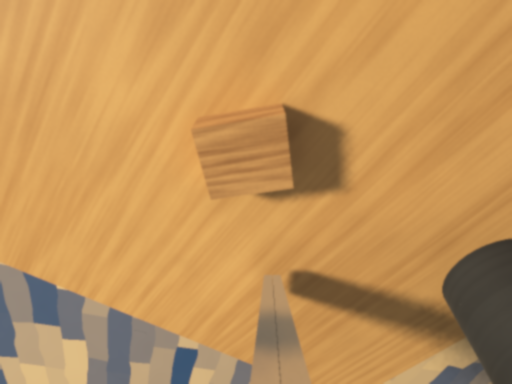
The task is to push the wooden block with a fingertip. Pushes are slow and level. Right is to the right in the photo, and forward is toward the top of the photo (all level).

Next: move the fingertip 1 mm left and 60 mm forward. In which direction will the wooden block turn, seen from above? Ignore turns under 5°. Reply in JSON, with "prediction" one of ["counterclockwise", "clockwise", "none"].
{"prediction": "counterclockwise"}

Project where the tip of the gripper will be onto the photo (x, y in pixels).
(272, 154)

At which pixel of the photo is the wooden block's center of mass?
(245, 152)

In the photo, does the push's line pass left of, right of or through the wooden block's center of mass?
Right of it

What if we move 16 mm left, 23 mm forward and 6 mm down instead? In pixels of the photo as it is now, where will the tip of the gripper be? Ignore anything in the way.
(232, 235)
